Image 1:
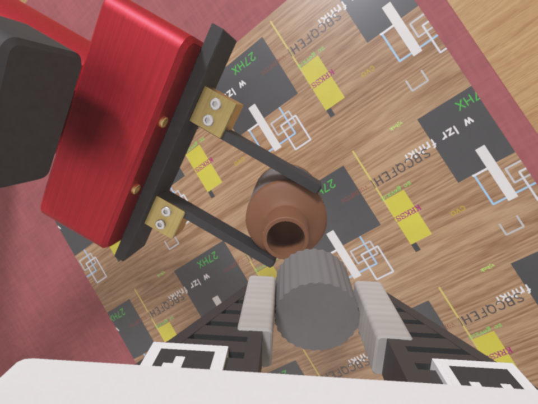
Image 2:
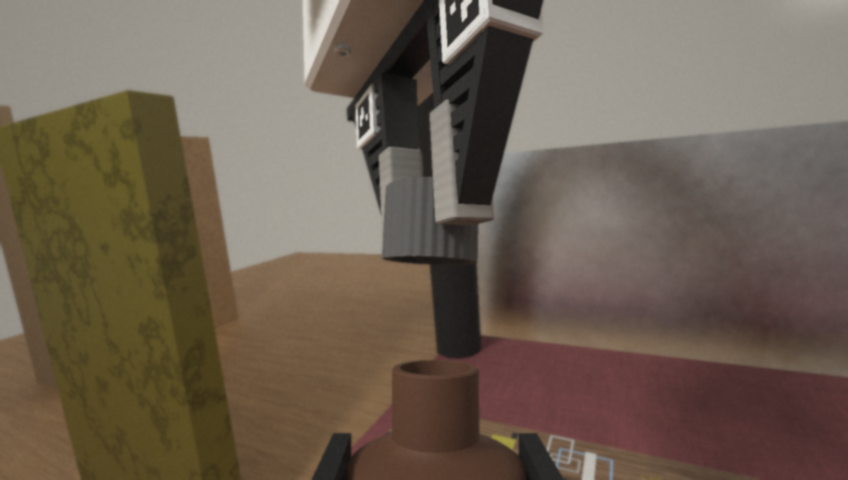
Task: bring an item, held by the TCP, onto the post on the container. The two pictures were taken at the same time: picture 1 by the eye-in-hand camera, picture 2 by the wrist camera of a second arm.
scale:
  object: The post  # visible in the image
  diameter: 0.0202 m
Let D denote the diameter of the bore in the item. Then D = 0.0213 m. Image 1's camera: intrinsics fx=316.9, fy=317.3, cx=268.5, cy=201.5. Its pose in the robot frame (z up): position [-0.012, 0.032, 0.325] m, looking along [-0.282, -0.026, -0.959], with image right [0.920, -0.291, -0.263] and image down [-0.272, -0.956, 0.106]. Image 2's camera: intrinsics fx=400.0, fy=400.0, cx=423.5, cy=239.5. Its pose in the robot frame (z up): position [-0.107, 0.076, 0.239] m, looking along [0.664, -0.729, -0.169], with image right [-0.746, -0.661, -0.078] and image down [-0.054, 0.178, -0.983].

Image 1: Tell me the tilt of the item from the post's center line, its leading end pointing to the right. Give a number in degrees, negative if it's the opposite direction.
0
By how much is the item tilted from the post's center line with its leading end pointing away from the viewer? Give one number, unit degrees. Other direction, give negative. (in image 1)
-3
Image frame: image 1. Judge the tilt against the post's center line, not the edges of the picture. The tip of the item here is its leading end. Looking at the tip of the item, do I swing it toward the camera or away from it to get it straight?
Away
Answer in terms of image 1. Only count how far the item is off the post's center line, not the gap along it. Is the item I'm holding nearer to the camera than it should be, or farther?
It's farther than it should be.
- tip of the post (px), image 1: (285,239)
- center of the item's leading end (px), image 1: (311,280)
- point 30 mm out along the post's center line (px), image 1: (285,276)
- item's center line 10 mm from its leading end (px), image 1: (314,298)
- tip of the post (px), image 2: (435,367)
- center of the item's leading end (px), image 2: (429,260)
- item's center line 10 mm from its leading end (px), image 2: (430,224)
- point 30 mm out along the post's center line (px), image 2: (434,240)
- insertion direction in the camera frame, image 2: [0.00, 0.99, -0.11]
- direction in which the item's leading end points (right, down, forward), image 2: [-0.04, 0.99, -0.14]
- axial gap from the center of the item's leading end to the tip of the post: 25.6 mm
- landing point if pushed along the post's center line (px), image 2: (429,359)
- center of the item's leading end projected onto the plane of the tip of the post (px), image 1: (307,247)
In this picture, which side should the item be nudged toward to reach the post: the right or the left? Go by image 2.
It should be nudged toward the right.
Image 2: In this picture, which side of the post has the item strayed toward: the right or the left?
It has strayed toward the left.
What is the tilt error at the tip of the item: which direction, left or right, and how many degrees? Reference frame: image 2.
Left, 2°
